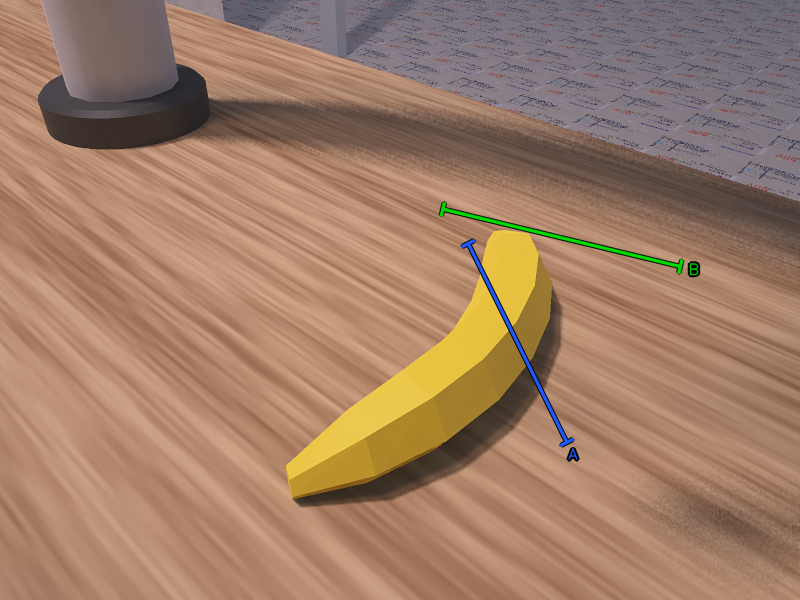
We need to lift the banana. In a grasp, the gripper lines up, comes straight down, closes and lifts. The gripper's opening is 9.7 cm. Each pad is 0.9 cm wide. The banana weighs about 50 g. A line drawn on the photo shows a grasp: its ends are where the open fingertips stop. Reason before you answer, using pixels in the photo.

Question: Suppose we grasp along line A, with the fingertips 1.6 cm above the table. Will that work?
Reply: Open fingertips: (468, 243) and (566, 442)
Way in: clear.
The fingers overlap it by 0.7 cm from their tips.
They meet a corner or a slope.
That's too steep for friction to hold.
Answer: No.
